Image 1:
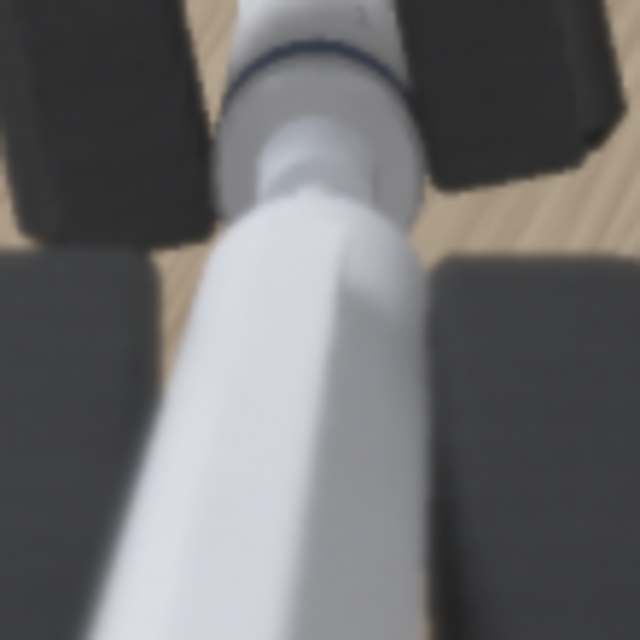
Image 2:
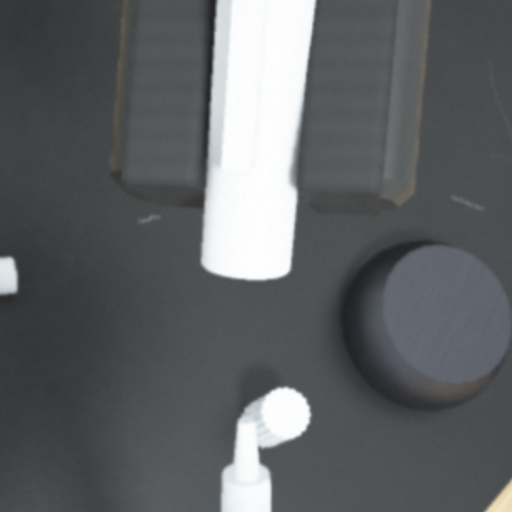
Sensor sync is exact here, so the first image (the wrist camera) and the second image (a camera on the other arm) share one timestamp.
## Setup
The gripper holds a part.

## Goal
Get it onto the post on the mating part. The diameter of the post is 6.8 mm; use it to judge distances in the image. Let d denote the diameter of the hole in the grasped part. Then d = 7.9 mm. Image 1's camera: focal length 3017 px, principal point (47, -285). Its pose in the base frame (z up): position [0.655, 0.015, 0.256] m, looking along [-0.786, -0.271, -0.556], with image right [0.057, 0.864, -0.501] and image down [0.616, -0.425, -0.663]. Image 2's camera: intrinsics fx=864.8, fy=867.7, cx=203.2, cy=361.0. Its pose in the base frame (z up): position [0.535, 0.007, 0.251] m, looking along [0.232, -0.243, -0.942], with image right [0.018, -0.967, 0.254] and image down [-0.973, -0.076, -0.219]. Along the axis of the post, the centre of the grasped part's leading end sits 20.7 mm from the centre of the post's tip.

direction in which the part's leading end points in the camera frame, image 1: [0.14, -0.11, 0.98]
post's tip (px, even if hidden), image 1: (318, 246)
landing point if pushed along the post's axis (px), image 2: (244, 426)
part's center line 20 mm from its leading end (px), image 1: (287, 474)
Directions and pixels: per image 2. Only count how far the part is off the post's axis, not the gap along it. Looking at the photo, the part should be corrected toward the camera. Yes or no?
No
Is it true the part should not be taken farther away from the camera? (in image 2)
No
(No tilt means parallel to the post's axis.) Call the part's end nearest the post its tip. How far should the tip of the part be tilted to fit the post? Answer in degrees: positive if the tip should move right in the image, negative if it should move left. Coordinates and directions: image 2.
+4°
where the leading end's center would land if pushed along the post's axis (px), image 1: (316, 215)
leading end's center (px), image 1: (316, 307)
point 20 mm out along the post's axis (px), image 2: (247, 269)
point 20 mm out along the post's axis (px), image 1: (318, 339)
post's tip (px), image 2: (246, 421)
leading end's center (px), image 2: (245, 267)
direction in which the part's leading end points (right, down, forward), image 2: [-0.06, 0.94, 0.34]
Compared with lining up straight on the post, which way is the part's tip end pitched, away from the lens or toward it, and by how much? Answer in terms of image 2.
Toward the lens, 4°
